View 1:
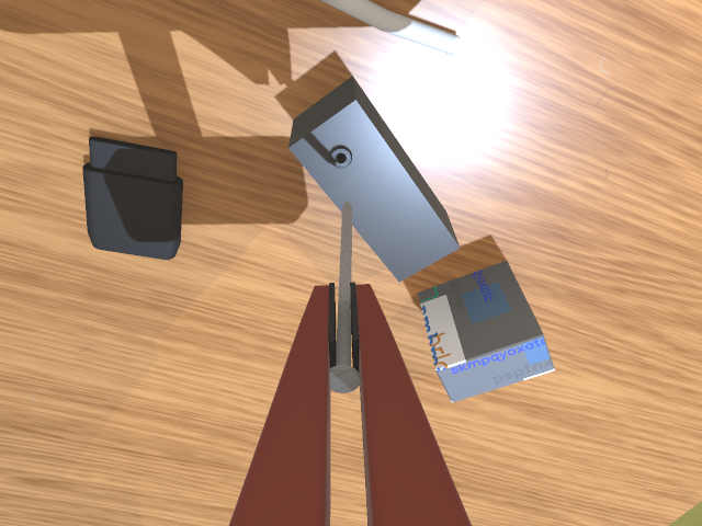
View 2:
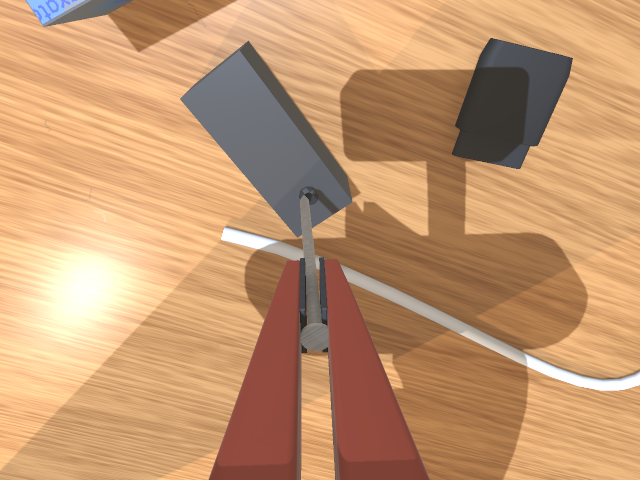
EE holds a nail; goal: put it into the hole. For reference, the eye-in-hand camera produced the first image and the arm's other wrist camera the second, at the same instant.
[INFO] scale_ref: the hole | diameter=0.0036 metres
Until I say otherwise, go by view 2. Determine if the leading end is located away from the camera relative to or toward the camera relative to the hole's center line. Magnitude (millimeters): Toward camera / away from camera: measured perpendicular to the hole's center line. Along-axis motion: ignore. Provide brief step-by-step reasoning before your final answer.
View 2: leading end at (303, 195), hole at (308, 197)
View 1: leading end at (347, 201), hole at (341, 158)
Let g be the gap along the axis, d the offset away from view 2's camera, and s the offset to the right in view 2
s ≈ -1.7 mm
In view 2 it looks -0.5 mm out along the axis: 0.41 g + 0.91 d + 0.01 s = -0.5
In view 1 it looks 12.6 mm out along the axis: 0.39 g - 0.92 d - 0.03 s = 12.6
Solving: g = 15.0 mm, d = -7.3 mm
Answer: Toward, 7.3 mm
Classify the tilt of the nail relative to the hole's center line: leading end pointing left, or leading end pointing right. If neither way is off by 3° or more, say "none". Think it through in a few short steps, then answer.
Leading end at (303, 195)
50 mm back along its center line: (311, 279)
If it were straight, that would be at (303, 279)
The difference has a component of 8.0 px right
At about 4.15 px/mm, that's 8.0 / 4.15 = 1.9 mm
Its back end leans asin(1.9 / 50) = 2° that way, so its leading end points left
Answer: none
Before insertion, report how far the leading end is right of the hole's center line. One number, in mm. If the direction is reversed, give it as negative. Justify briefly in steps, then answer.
Leading end at (303, 195), hole at (308, 197)
Gap along the axis ≈ 15.2 mm
Pushed straight in, it lands at (303, 178)
Its miss has a component of 4.6 px left
Scale that way ≈ 2.74 px/mm
Offset = 4.6 / 2.74 = 1.7 mm
Answer: -1.7
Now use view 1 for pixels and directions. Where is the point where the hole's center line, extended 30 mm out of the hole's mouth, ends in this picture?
(342, 203)
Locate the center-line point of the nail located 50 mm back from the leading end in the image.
(344, 307)
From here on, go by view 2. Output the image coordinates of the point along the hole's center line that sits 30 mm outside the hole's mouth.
(309, 236)
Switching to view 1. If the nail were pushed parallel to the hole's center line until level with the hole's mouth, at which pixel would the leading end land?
(346, 179)
